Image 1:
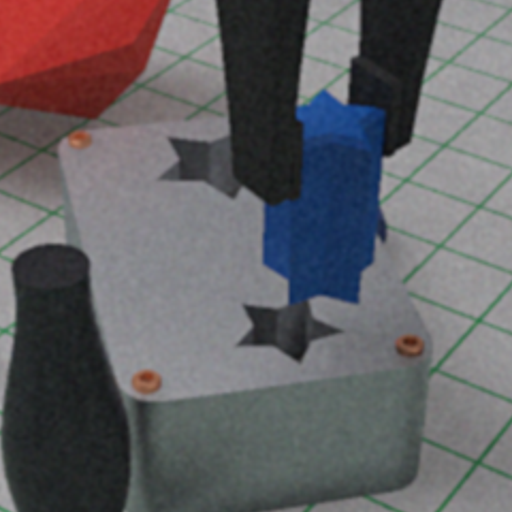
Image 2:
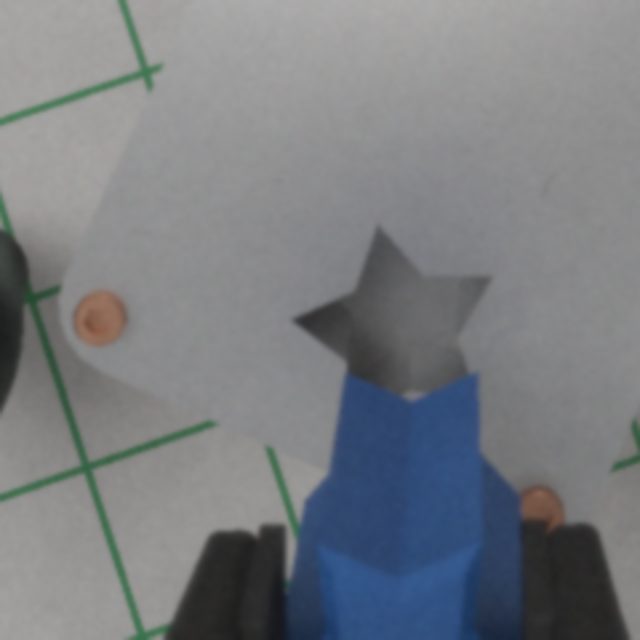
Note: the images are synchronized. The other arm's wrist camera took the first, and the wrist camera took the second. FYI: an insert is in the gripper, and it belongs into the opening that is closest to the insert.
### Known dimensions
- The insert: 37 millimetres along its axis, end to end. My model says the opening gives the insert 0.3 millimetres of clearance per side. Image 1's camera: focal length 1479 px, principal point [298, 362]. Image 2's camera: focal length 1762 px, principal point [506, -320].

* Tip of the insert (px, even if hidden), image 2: [413, 457]
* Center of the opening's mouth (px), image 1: [285, 327]
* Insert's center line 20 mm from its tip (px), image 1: [324, 194]
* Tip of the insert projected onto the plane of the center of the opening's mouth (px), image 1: [315, 343]
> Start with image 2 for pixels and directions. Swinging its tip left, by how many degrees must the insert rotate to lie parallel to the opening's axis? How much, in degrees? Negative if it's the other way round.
1
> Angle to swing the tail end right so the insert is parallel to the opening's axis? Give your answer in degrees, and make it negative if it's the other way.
1
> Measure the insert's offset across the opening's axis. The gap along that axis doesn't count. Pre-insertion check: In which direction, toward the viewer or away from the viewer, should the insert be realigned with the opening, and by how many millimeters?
Toward the viewer, 7.4 mm
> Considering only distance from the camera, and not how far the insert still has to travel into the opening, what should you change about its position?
Move it closer to the camera
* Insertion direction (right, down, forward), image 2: [-0.05, 0.03, 1.00]
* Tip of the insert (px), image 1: [319, 279]
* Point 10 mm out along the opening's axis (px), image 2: [397, 363]
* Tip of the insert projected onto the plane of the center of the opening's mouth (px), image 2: [413, 398]
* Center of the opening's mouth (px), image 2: [398, 331]
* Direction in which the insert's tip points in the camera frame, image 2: [-0.02, -0.01, 1.00]
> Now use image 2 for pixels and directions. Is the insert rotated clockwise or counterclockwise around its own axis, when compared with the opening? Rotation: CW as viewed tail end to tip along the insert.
Counterclockwise
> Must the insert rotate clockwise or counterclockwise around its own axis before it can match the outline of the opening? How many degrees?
25° clockwise
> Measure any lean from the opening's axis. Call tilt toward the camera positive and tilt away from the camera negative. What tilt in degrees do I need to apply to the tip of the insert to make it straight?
-2°
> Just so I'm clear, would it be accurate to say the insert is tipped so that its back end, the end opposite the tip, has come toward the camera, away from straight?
No
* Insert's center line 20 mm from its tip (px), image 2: [406, 558]
